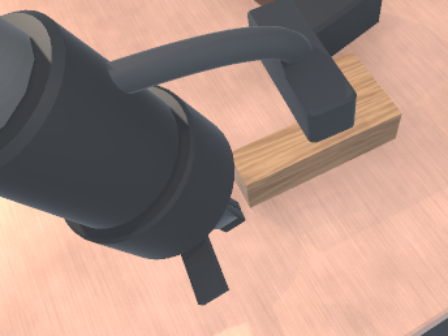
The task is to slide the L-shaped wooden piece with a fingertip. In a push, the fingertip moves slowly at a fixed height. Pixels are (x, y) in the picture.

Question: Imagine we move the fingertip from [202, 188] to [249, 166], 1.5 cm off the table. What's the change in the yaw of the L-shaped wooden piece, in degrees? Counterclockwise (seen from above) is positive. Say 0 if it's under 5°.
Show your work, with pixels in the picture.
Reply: In the picture, it goes mostly right.
The center of mass is at [323, 131].
The push's line passes through the center of mass.
Pushing right, through the center of mass, slides it with almost no turn.
Answer: 0
